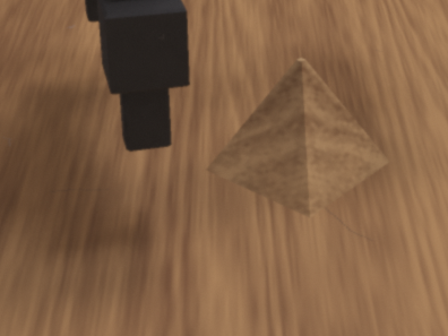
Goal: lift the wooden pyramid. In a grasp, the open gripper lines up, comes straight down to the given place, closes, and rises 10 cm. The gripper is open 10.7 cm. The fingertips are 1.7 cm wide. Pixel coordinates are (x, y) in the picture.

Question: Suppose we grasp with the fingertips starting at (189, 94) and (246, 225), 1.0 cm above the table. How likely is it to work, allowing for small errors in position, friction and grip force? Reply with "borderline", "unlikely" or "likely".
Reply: unlikely
